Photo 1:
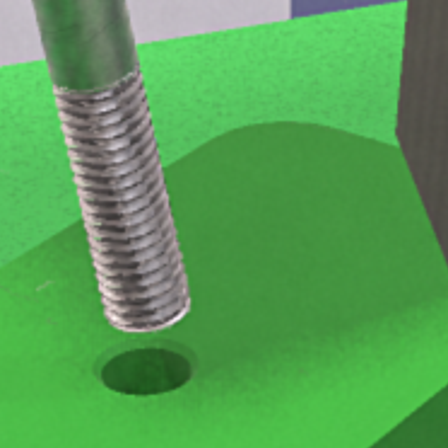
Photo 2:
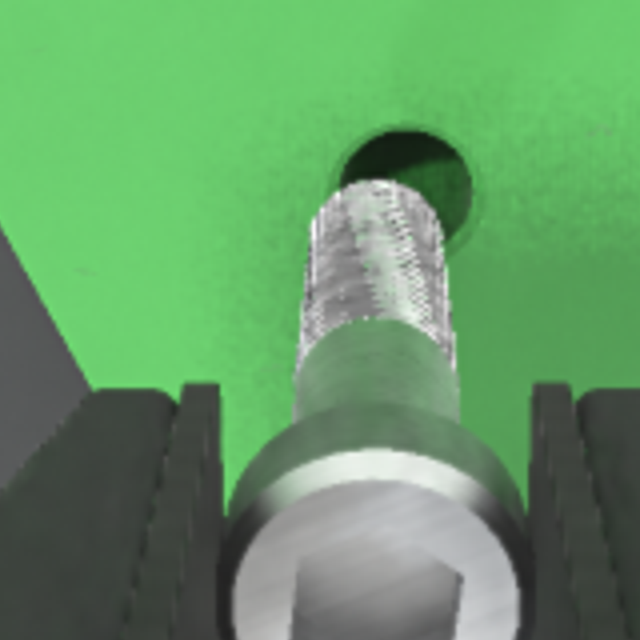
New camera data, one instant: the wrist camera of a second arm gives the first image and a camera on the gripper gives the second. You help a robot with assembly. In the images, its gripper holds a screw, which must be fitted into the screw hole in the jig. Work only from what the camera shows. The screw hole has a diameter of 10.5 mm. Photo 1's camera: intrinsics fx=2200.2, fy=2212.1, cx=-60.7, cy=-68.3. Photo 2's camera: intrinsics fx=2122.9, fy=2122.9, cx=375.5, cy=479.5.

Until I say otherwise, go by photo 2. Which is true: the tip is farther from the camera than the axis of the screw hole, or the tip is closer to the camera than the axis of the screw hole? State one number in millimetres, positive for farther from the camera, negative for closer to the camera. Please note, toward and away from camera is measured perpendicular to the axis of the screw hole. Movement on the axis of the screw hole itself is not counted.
-0.2
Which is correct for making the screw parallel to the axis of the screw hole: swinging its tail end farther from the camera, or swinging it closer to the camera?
farther
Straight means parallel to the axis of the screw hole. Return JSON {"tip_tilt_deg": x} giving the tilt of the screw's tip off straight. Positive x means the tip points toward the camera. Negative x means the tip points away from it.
{"tip_tilt_deg": -7.6}
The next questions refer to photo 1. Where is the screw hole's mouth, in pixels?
(145, 365)
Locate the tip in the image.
(148, 310)
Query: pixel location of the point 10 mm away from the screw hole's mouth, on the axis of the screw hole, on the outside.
(139, 289)
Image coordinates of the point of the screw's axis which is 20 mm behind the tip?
(114, 159)
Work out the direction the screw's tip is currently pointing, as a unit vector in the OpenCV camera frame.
[0.22, 0.89, 0.40]
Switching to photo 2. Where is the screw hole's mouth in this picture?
(405, 197)
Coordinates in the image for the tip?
(375, 242)
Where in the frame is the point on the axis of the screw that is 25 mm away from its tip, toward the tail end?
(375, 358)
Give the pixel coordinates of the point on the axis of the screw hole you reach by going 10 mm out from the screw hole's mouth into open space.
(409, 252)
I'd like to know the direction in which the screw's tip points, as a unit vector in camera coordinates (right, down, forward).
[0.00, -0.39, 0.92]
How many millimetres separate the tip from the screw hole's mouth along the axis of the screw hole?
8.6 mm
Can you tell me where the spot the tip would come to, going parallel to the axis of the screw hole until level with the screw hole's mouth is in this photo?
(374, 196)
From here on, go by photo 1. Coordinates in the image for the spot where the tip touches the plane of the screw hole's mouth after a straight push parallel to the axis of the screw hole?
(154, 375)
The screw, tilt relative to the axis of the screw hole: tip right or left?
right
